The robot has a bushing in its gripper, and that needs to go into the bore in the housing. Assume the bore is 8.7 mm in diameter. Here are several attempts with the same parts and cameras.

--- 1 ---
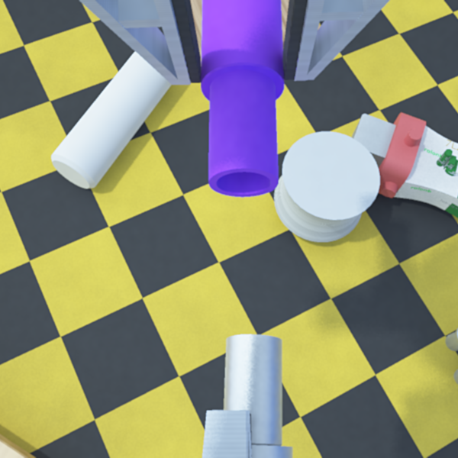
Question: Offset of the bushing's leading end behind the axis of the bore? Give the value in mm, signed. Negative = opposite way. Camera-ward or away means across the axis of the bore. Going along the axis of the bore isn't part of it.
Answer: 0
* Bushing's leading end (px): (254, 340)
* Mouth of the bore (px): (243, 183)
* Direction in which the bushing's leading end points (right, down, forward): [0.03, -0.93, 0.37]
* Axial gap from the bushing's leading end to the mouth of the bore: 25 mm

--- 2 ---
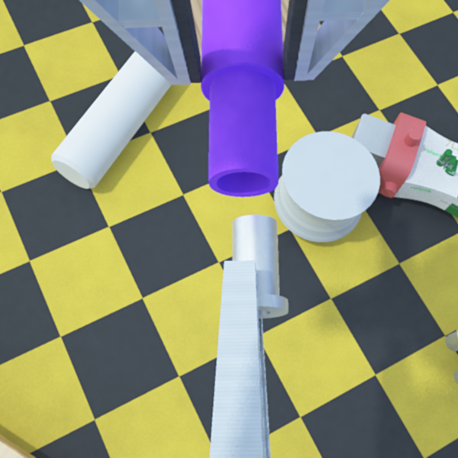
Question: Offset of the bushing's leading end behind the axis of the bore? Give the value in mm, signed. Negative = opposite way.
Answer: +13
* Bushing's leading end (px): (254, 222)
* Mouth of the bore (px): (243, 183)
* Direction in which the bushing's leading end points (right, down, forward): [-0.01, -0.94, 0.33]
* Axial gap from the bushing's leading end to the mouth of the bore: 2 mm

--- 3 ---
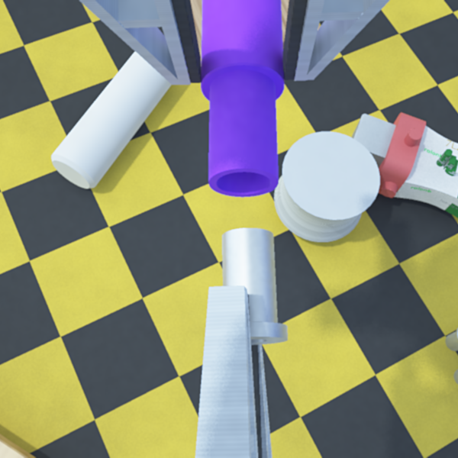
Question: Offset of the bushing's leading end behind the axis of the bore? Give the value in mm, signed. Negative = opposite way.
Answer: +1
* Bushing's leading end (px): (247, 235)
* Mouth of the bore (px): (243, 183)
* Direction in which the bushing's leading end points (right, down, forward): [-0.03, -0.95, 0.30]
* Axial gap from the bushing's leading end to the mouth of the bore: 8 mm
